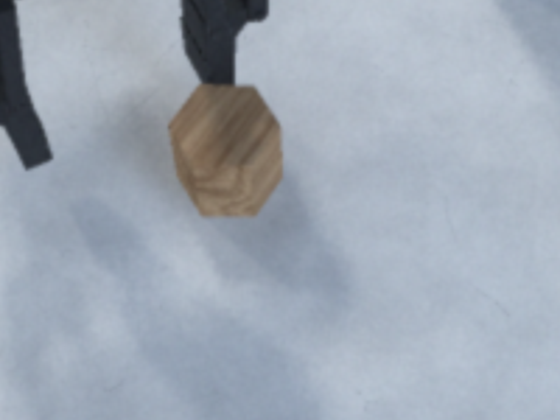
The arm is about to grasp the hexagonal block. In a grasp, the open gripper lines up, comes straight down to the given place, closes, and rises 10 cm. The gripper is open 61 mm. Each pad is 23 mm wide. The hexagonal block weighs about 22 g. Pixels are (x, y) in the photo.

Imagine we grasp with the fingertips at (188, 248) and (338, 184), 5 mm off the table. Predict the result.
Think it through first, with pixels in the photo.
Way in: clear.
The fingers overlap it by 30 mm from their tips.
They meet a corner or a slope.
That's too steep for friction to hold.
Answer: It slips out as the fingers close.
